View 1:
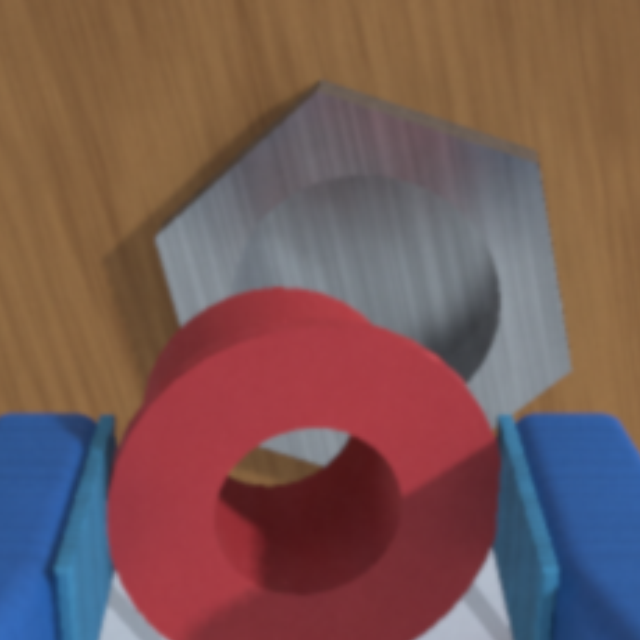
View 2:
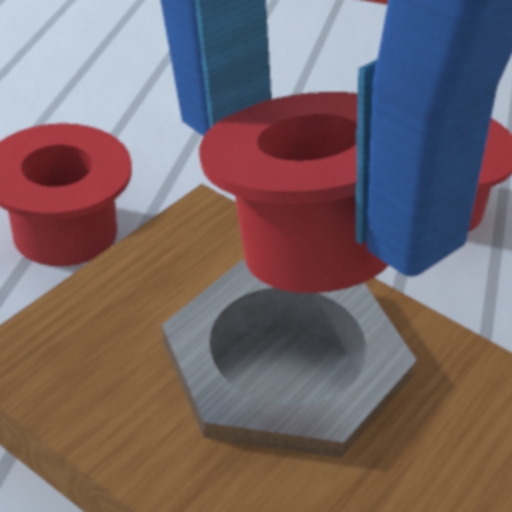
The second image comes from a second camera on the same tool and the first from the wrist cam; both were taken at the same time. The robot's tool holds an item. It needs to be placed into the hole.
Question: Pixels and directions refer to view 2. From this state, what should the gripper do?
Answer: Tilt the item's rear end 11° right and 9° to the near side, pivoting on its leading end. Move the item 3.7 mm left and 6.6 mm to the far side. Then guide it straight in.
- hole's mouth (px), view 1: (365, 304)
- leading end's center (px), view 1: (274, 410)
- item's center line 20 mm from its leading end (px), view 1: (308, 511)
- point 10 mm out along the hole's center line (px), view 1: (361, 341)
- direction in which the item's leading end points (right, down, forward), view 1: [-0.16, -0.48, 0.86]
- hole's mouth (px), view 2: (288, 342)
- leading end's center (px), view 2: (320, 248)
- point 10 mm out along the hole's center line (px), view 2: (292, 306)
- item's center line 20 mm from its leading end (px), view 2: (309, 138)
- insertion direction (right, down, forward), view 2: [-0.06, 0.73, 0.68]
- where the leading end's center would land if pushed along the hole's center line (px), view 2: (304, 370)
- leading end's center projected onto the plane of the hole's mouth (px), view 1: (301, 285)
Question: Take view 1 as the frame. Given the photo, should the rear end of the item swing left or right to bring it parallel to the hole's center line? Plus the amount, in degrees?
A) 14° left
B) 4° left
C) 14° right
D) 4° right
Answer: A
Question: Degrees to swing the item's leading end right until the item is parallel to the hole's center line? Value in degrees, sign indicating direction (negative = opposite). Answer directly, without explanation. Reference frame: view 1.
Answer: +14
